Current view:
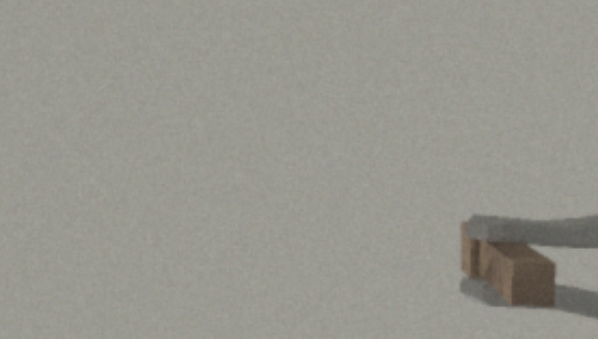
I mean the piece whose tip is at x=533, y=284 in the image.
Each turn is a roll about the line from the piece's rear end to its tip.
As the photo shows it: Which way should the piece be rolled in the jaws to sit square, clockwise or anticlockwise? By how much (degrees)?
clockwise, 5 degrees
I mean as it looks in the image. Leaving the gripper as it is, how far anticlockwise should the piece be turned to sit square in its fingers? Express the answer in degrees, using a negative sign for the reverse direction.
-5
